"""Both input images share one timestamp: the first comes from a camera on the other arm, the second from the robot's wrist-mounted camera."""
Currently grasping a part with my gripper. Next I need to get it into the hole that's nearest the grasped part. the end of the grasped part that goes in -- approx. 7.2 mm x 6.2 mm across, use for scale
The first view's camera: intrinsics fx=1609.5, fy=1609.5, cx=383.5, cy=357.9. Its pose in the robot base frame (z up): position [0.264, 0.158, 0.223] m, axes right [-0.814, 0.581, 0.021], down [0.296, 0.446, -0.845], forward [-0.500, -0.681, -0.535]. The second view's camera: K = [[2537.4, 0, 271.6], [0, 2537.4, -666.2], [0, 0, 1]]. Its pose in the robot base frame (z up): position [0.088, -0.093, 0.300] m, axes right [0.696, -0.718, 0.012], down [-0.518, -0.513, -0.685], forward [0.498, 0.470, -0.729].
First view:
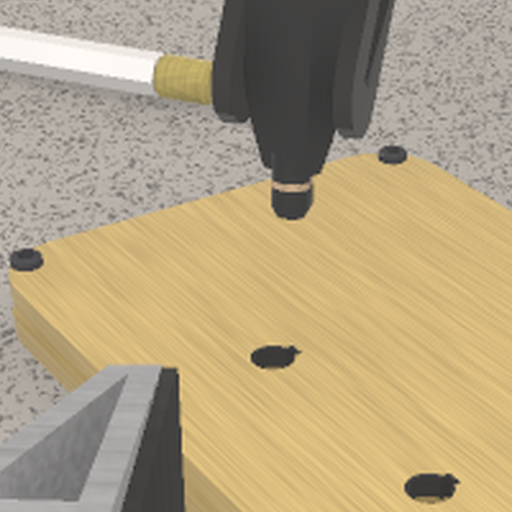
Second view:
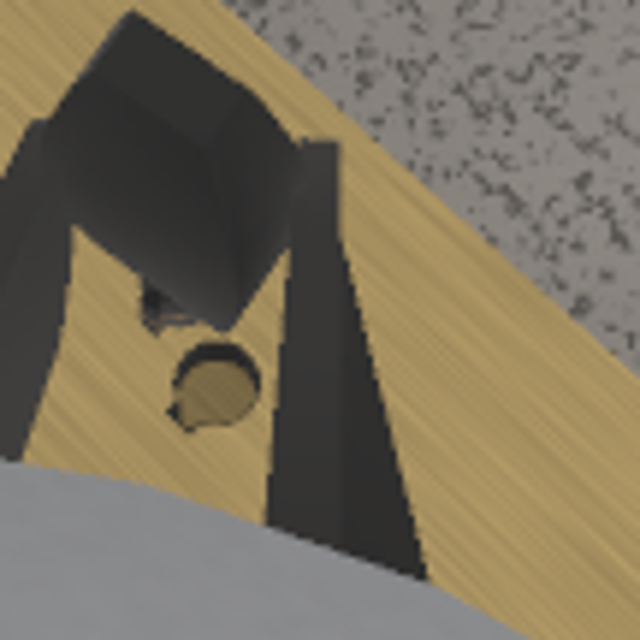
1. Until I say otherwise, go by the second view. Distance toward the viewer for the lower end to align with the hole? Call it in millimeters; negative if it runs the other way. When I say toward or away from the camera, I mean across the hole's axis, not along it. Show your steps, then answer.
The second view: lower end at [180, 289], hole at [217, 383]
The first view: lower end at [290, 215], hole at [273, 357]
Let g be the gap along the axis, d the offset away from the second view's camera, and s the offset to the right in the second view
s ≈ -2.8 mm
In the second view it looks 6.8 mm out along the axis: 0.35 g + 0.94 d + 0.02 s = 6.8
In the first view it looks 22.3 mm out along the axis: 0.85 g - 0.52 d + 0.11 s = 22.3
Solving: g = 25.3 mm, d = -2.1 mm
Answer: -2.1

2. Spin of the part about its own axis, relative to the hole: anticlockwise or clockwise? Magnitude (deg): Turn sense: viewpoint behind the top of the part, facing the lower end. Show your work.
Across its lower end, its midline runs from [156, 272] to [205, 307]
Matched to the hole, that would run from [160, 268] to [201, 311]
So it's rolled about 10° anticlockwise
Answer: anticlockwise, 10°

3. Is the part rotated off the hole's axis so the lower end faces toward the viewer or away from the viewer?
away

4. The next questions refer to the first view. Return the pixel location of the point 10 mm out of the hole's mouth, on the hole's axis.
[272, 305]

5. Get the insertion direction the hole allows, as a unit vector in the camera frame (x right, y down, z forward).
[-0.02, 0.84, 0.53]

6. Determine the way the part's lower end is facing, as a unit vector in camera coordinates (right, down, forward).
[-0.05, 0.93, 0.37]

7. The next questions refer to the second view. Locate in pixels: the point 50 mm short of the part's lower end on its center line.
[171, 107]

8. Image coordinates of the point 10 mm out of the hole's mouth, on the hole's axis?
[216, 336]

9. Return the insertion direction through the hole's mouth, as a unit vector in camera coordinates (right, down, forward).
[-0.01, 0.68, 0.73]

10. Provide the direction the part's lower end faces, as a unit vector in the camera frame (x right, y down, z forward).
[-0.02, 0.54, 0.84]

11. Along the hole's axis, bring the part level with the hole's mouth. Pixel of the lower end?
[185, 412]

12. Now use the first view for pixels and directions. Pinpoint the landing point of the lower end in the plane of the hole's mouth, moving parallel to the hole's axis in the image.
[292, 351]
